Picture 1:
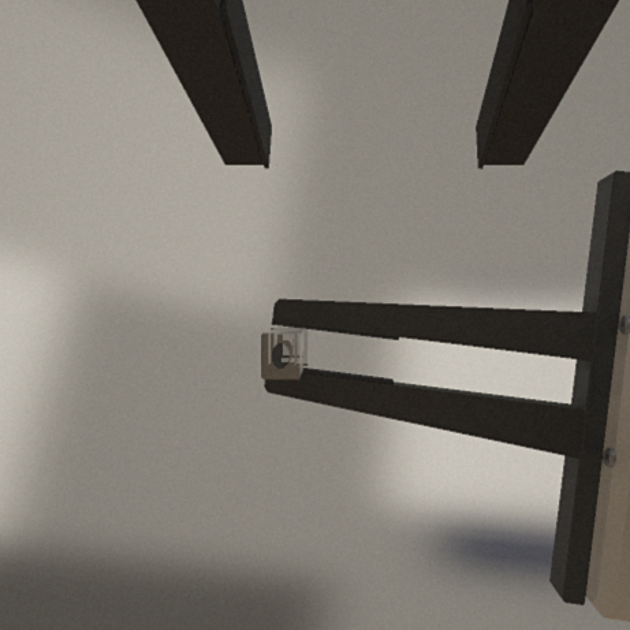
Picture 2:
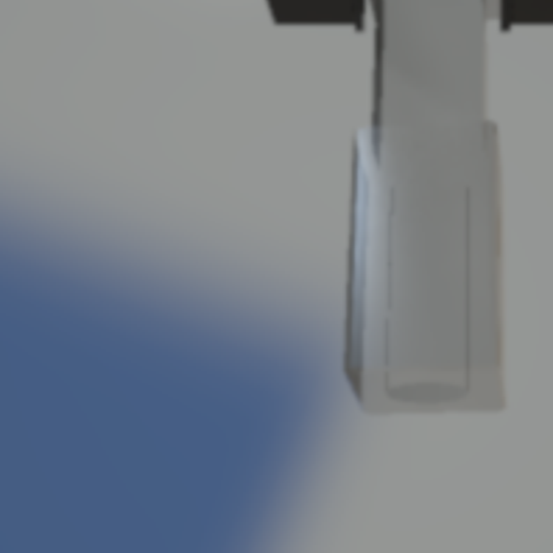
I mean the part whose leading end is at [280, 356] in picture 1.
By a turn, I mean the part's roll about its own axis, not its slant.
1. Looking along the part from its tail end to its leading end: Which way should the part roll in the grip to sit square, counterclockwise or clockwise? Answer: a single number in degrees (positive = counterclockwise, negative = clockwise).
7
